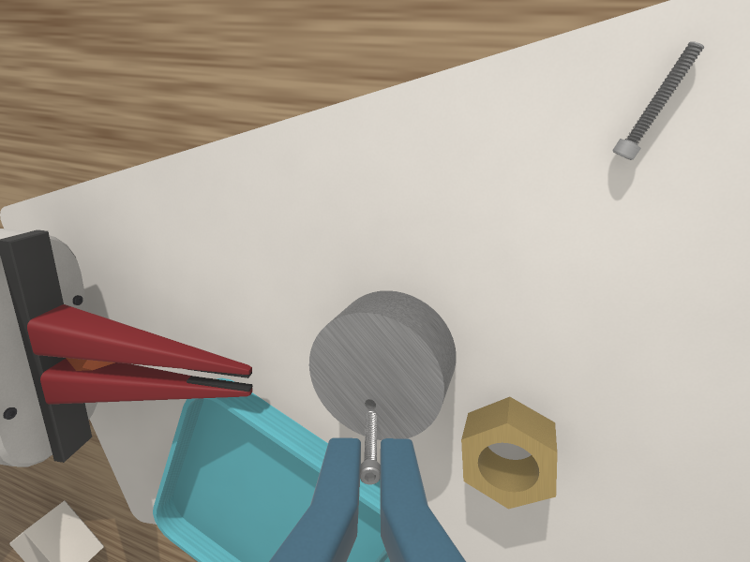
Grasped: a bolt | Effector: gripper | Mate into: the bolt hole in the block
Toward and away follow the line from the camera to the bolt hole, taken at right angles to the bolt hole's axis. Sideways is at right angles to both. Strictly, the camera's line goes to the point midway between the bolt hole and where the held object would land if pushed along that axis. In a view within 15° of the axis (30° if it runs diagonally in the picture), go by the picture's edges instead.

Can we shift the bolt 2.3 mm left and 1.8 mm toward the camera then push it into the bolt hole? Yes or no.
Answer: No. Swing the bolt's rear end 17.1° left and 10.8° away from the camera, pivoting on its tip. Then make that move, and guide it straight in.

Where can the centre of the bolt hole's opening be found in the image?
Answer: [370, 404]

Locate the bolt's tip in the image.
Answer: [371, 415]

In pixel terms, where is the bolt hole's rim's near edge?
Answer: [372, 400]

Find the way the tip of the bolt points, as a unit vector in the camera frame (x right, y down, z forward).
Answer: [-0.02, -0.30, 0.95]

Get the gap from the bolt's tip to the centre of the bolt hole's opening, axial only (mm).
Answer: 2.5 mm

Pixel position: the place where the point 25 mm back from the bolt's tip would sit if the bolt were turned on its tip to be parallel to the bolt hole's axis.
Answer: [342, 463]
